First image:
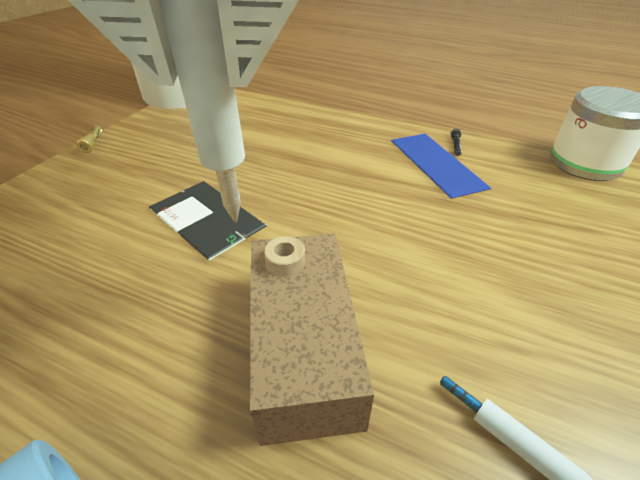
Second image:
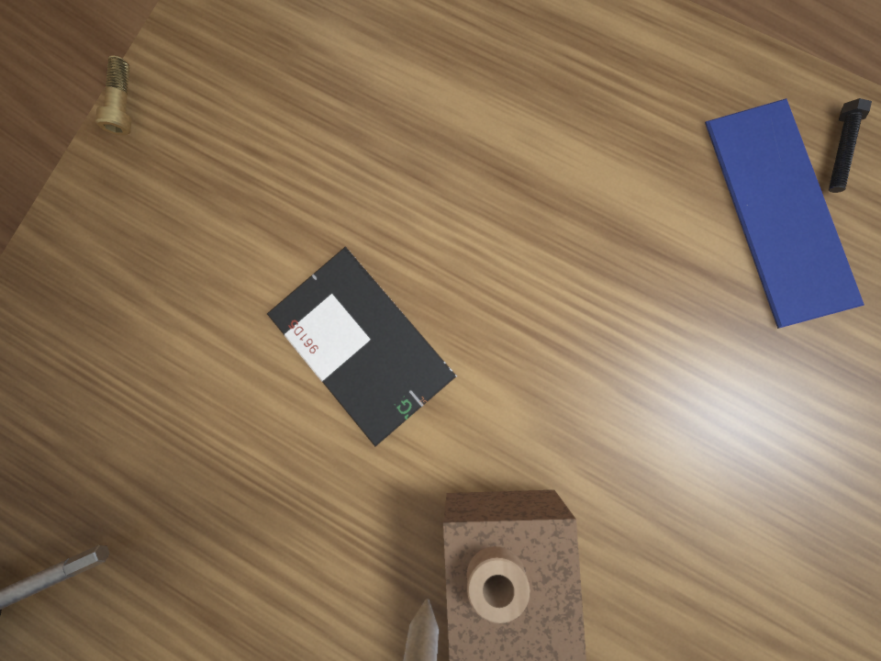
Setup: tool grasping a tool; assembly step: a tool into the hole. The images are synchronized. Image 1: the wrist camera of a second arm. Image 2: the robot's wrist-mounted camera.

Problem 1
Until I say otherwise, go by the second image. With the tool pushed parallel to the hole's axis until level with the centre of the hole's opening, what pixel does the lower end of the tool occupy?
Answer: [431, 573]
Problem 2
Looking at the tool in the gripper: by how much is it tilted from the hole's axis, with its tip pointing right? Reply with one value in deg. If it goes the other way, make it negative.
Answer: 0
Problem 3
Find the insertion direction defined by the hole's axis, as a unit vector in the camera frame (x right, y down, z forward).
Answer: [0.05, 0.08, 1.00]
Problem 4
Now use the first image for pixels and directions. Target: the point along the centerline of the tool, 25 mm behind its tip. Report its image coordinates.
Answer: [223, 160]
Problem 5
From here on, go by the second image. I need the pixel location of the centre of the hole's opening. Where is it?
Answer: [498, 591]
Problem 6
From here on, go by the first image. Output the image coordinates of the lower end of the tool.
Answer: [235, 221]
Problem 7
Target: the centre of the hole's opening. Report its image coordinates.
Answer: [284, 249]
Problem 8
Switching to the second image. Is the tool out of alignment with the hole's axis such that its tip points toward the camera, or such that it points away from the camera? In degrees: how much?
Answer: 5 deg toward
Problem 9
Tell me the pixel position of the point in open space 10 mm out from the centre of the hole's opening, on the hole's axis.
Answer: [502, 618]
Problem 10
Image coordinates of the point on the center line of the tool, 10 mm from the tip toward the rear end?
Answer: [422, 636]
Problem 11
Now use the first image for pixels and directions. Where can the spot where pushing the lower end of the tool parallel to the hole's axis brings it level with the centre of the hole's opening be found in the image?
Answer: [240, 245]
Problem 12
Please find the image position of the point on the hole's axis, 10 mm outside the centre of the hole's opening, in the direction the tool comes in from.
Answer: [282, 227]
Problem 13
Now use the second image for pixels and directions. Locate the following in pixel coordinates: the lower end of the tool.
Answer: [427, 600]
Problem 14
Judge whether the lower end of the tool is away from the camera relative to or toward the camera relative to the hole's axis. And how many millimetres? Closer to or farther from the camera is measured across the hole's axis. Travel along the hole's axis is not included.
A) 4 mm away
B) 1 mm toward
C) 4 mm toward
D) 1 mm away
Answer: C
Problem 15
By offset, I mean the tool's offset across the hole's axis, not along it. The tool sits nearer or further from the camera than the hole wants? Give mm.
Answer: Nearer, 4 mm.
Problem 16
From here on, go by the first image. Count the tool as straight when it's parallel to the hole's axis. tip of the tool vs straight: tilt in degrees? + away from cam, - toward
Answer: +5°
